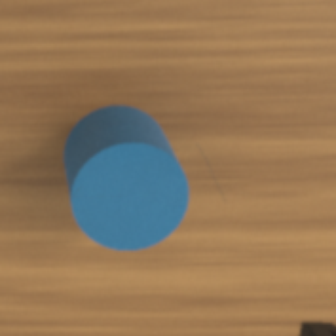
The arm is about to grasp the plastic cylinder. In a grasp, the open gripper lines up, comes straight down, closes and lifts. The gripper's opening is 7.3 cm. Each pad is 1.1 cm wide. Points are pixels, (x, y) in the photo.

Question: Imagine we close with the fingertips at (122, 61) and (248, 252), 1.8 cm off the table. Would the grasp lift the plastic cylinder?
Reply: No.
